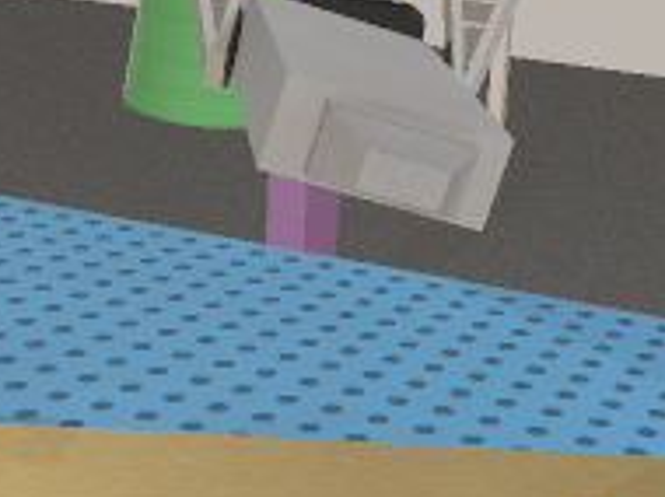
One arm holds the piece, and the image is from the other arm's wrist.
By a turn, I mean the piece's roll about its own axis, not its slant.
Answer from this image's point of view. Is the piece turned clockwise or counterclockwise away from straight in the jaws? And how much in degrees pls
10.3 deg clockwise

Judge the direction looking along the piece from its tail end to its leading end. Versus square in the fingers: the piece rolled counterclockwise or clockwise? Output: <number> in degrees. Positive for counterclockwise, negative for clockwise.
10.3

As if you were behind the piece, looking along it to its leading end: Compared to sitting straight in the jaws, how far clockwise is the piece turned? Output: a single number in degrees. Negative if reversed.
-10.3

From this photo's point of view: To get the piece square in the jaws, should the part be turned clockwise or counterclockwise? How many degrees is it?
10.3 deg counterclockwise
